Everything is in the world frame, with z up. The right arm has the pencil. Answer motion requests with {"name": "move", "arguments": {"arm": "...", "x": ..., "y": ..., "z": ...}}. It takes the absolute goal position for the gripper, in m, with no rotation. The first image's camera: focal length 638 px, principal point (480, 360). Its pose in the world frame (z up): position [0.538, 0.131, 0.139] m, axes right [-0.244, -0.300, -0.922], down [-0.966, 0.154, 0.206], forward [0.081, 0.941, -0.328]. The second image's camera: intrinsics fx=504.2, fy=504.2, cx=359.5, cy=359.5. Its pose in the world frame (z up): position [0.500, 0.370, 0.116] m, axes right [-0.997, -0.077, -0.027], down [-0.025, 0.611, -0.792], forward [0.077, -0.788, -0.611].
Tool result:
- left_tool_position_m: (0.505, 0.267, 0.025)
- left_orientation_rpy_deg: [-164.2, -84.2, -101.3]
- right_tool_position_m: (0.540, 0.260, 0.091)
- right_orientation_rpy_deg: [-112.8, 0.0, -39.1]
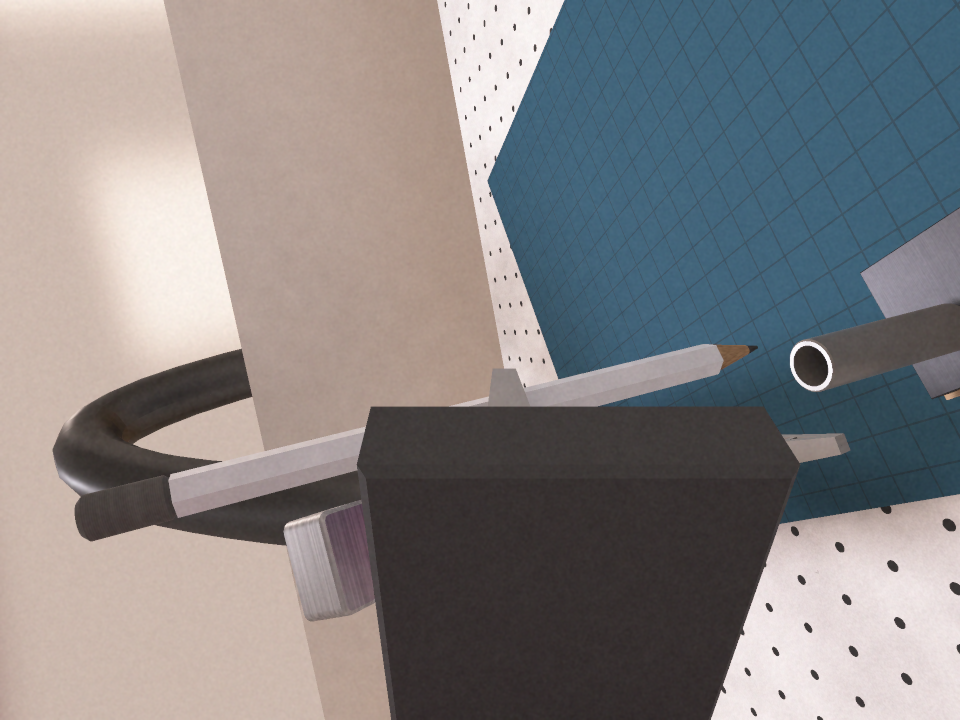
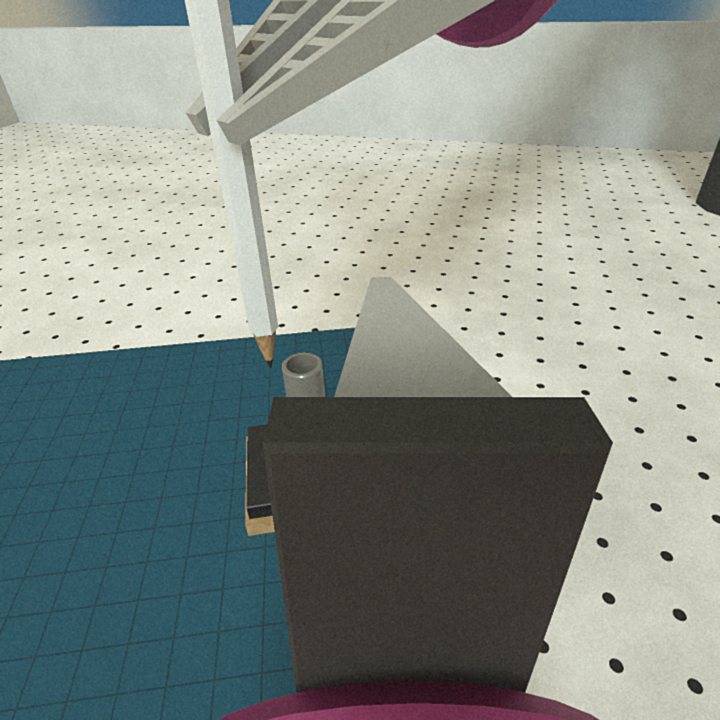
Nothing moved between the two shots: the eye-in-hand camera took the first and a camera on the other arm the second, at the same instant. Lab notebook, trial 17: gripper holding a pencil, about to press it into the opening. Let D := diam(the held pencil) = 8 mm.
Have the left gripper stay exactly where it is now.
{"name": "move", "arguments": {"arm": "left", "x": 0.505, "y": 0.267, "z": 0.025}}
